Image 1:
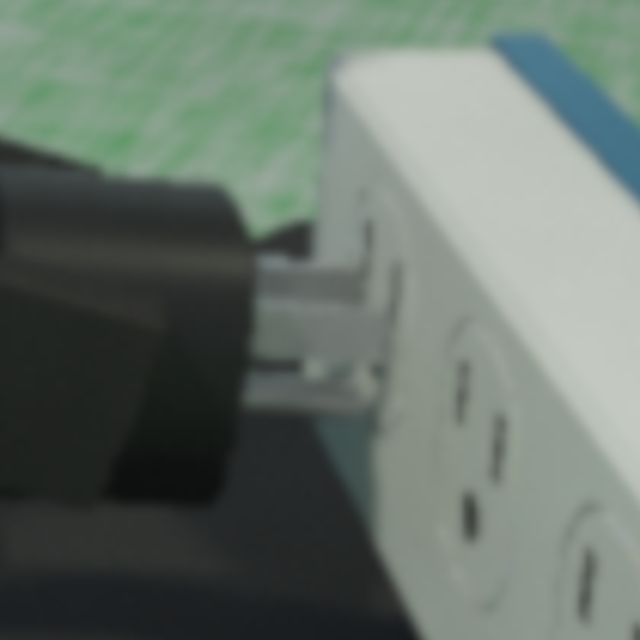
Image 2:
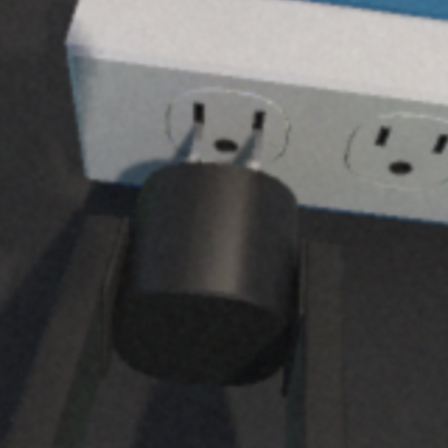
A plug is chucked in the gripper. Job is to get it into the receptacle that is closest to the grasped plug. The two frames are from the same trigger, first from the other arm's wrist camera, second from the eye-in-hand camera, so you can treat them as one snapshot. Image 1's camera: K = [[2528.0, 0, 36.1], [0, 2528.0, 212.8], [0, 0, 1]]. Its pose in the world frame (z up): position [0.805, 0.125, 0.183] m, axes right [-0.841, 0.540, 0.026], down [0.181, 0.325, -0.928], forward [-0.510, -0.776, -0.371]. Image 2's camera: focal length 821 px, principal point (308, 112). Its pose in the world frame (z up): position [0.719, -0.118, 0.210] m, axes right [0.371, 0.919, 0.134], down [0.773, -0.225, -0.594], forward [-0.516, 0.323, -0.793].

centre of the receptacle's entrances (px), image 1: (378, 308)
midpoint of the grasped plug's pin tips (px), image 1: (367, 354)
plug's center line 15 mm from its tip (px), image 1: (242, 346)
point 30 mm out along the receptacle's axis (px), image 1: (122, 315)
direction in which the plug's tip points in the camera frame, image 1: [0.98, 0.07, 0.17]
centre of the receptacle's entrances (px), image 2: (227, 130)
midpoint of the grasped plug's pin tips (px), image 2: (227, 149)
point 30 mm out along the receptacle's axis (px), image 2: (208, 255)
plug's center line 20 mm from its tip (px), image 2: (217, 224)
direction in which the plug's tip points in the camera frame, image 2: [0.04, -0.73, 0.68]
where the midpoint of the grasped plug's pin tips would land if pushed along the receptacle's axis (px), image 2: (228, 145)
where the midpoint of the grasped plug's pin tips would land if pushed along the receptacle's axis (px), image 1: (375, 354)
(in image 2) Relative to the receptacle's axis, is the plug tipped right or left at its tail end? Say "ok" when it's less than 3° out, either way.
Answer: ok
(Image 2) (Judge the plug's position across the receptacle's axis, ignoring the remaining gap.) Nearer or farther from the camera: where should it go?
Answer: nearer
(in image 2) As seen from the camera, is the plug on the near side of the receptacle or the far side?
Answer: far
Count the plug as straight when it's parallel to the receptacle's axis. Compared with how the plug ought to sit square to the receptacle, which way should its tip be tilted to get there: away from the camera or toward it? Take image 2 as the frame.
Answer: Toward it
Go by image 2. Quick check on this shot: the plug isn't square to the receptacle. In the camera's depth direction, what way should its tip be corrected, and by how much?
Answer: Toward the camera, 5.9°
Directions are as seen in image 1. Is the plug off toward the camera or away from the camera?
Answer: away from the camera
